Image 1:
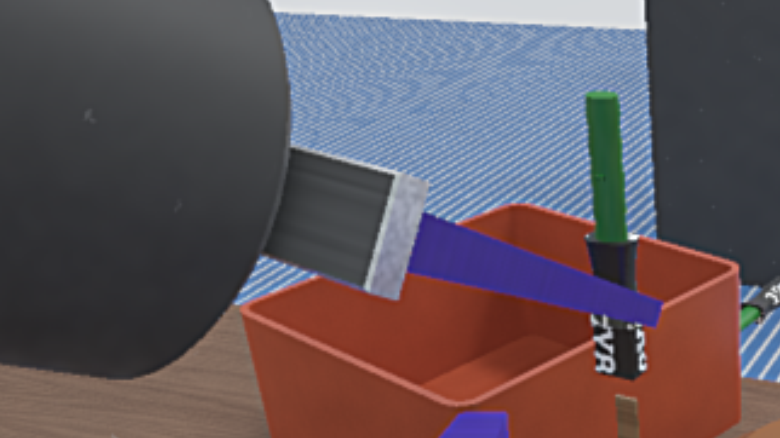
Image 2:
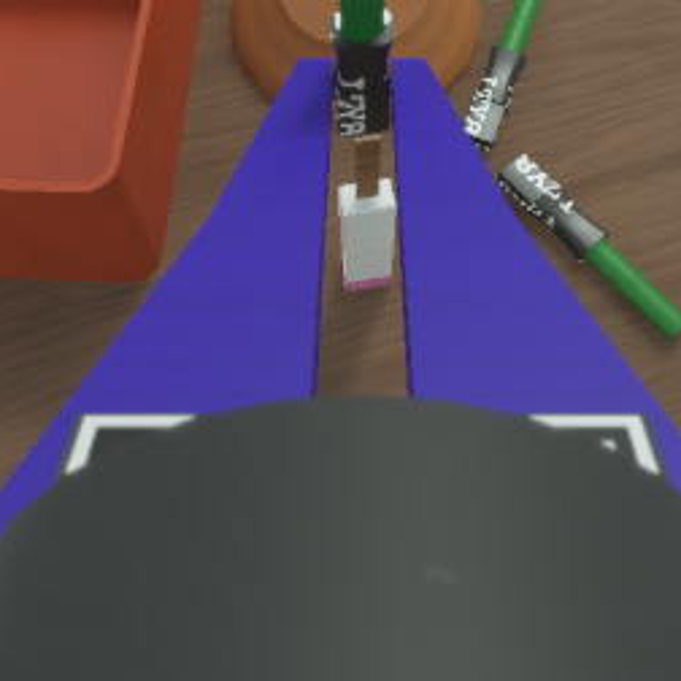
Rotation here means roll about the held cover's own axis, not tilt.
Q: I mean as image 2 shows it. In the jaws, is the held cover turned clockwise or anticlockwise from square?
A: Anticlockwise
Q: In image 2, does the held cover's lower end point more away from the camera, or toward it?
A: Away
